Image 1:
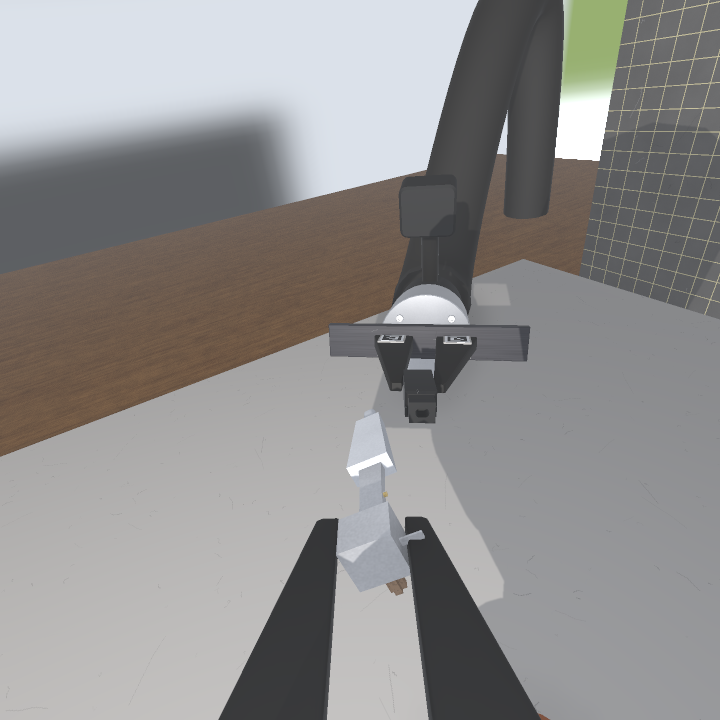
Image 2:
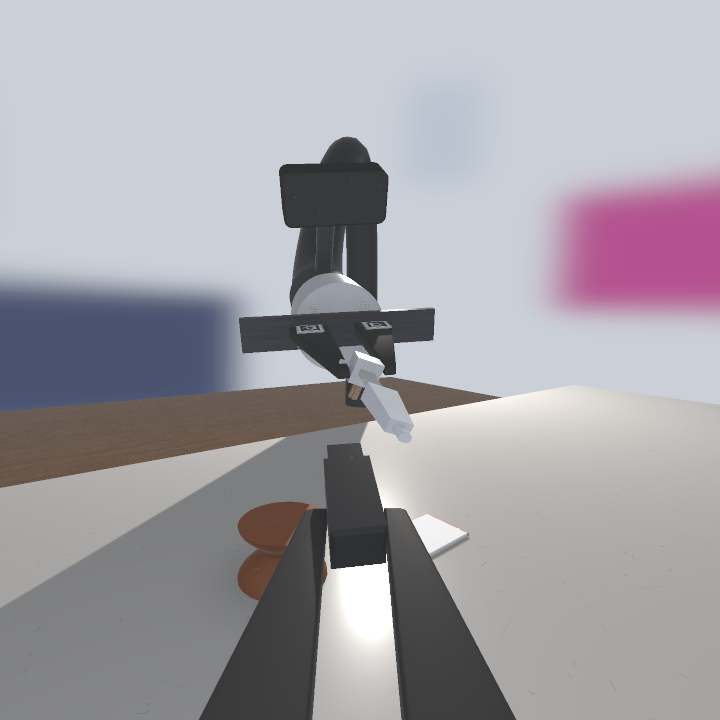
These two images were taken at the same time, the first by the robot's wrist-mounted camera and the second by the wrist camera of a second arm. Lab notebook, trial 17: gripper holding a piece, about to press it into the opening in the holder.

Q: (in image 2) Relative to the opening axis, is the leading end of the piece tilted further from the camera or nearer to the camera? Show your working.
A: Leading end at (405, 438)
50 mm back along its center line: (372, 384)
If it were straight, that would be at (379, 377)
The difference has a component of 4.3 px further from the camera
At about 1.97 px/mm, that's 4.3 / 1.97 = 2.2 mm
Its rear end leans asin(2.2 / 50) = 3° that way, so its leading end points nearer to the camera
Final answer: Nearer
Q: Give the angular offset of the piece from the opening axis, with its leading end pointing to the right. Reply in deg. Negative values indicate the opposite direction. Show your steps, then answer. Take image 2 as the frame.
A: Leading end at (405, 438)
50 mm back along its center line: (372, 384)
If it were straight, that would be at (379, 377)
The difference has a component of 8.7 px to the left
At about 2.2 px/mm, that's 8.7 / 2.2 = 4.0 mm
Its rear end leans asin(4.0 / 50) = 5° that way, so its leading end points to the right
Final answer: 5
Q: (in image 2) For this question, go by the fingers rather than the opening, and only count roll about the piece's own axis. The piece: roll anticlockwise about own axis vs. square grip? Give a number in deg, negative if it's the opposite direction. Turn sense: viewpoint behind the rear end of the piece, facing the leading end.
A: 24
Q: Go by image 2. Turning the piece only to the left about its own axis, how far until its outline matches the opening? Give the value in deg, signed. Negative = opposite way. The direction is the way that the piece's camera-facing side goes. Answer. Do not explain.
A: 24
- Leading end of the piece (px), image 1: (369, 413)
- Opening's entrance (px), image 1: (422, 413)
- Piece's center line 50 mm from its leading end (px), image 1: (372, 495)
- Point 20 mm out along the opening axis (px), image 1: (426, 436)
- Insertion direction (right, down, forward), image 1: [0.07, -0.30, 0.95]
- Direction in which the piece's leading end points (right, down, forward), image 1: [0.01, -0.36, 0.93]
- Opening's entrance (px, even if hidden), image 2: (344, 455)
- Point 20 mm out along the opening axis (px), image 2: (339, 424)
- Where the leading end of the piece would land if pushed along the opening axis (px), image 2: (408, 446)
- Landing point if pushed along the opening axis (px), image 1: (370, 408)
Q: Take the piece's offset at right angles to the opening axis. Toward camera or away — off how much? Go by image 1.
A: 2.2 mm toward the camera.
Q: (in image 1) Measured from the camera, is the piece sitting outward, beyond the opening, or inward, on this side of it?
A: Inward
